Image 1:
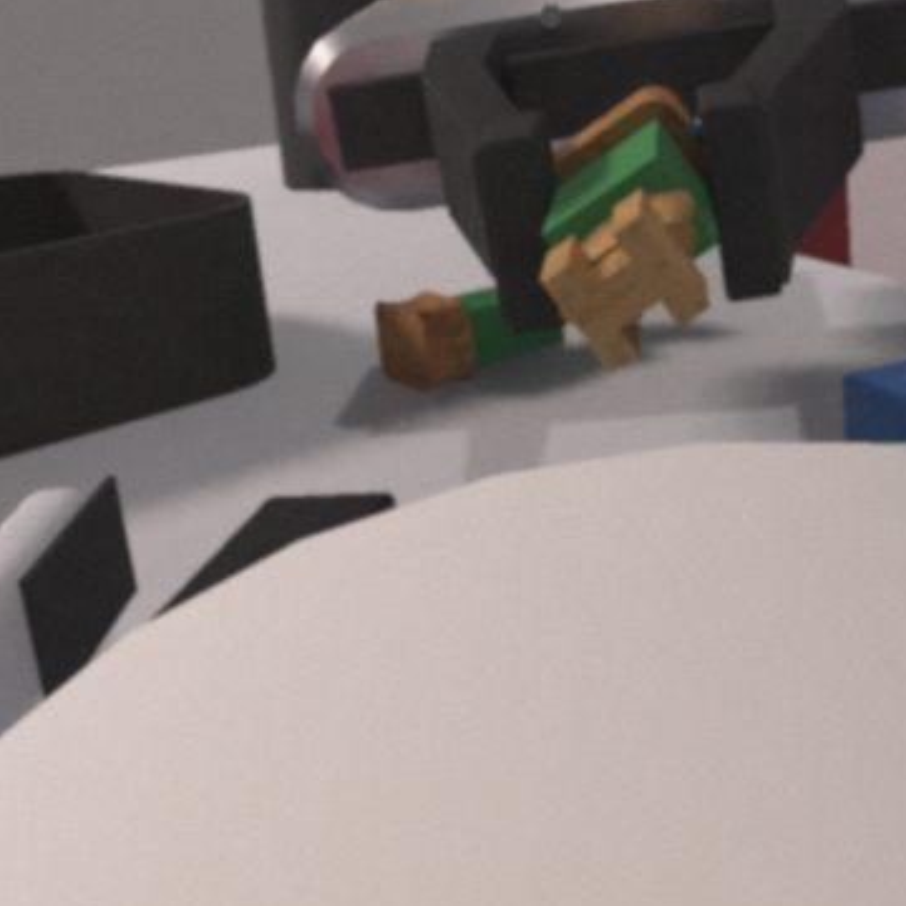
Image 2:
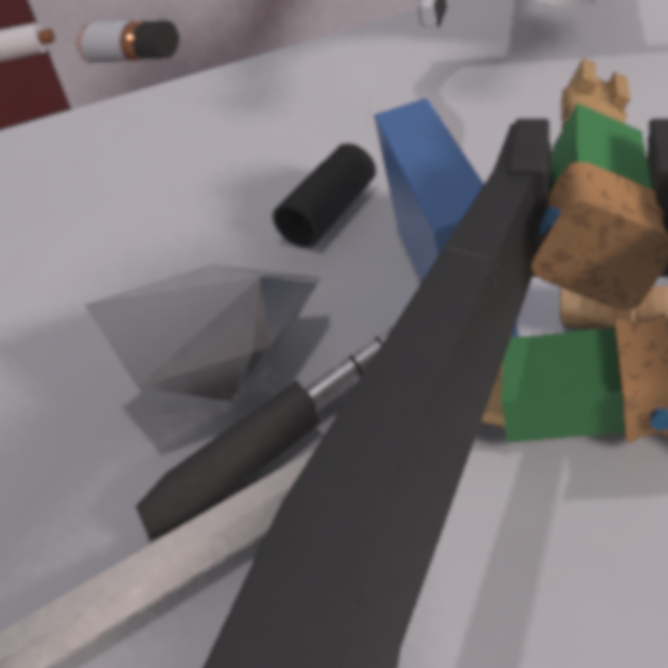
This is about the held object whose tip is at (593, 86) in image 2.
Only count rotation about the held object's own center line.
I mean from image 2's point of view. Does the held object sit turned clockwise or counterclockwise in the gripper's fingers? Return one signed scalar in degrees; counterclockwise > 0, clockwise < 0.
-26
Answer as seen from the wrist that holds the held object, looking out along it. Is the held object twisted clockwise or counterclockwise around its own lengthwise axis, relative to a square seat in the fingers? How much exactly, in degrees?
26 degrees clockwise
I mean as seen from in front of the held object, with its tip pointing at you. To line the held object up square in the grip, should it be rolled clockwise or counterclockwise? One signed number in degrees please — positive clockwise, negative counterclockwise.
26
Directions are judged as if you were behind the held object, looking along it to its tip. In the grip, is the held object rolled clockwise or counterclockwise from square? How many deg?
26 degrees clockwise
